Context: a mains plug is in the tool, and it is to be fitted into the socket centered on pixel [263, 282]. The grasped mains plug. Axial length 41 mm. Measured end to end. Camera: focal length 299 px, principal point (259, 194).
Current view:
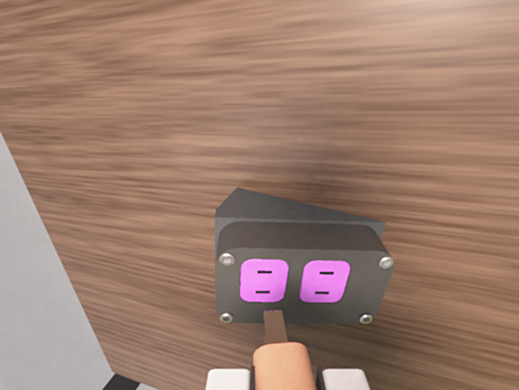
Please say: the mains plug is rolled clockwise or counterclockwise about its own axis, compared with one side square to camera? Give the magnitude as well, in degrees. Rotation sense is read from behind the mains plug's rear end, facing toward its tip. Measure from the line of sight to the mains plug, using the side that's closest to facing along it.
clockwise, 7°
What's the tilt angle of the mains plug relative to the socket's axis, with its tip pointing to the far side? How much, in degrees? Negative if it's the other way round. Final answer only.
0
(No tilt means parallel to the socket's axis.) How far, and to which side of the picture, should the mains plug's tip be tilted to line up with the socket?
3° to the right
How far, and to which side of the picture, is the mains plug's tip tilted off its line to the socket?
3° to the left
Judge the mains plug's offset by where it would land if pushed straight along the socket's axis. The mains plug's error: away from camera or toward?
Toward the camera.
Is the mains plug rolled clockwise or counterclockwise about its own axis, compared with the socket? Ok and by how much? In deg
counterclockwise, 4°
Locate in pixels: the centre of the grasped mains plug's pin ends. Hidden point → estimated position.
(272, 323)
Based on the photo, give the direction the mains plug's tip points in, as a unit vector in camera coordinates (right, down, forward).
[-0.09, -0.49, 0.86]
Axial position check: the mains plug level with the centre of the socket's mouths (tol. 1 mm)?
no
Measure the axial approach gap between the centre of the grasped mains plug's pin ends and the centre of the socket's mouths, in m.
0.032 m
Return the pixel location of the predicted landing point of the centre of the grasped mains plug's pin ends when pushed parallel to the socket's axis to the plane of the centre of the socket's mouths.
(266, 262)
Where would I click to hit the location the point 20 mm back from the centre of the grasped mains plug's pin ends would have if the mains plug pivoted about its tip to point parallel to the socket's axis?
(277, 382)
